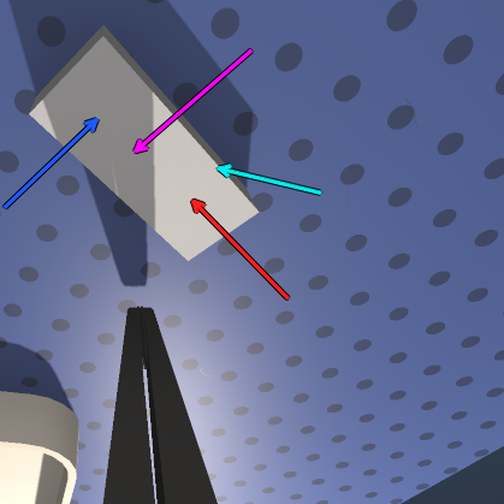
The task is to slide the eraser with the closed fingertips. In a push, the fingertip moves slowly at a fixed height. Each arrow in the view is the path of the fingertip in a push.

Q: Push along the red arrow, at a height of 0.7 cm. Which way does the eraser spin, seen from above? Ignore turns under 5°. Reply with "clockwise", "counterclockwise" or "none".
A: none
